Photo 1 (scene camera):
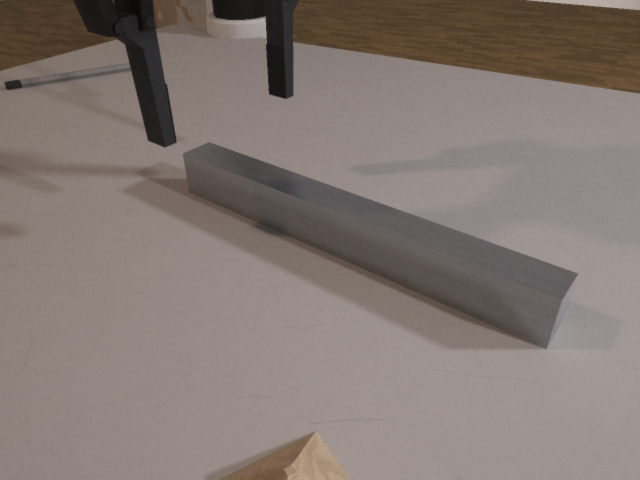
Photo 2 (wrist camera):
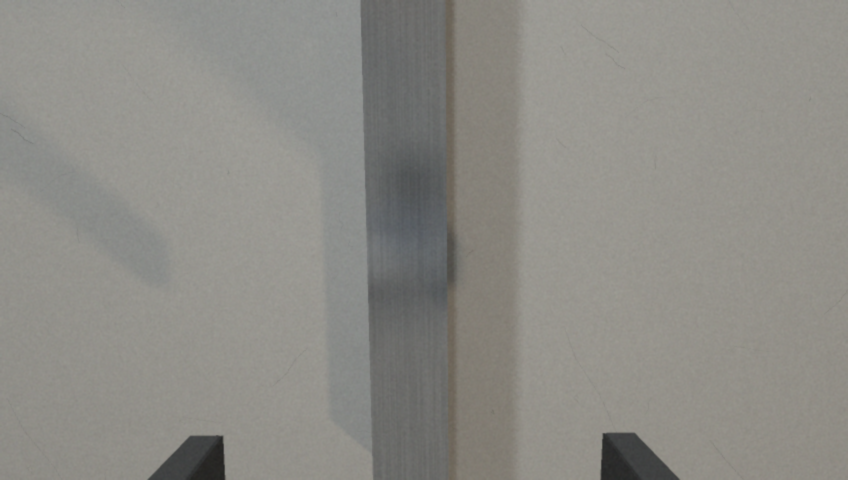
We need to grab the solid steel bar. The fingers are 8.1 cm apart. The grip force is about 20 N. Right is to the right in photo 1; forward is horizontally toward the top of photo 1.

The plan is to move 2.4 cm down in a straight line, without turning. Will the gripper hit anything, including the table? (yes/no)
no
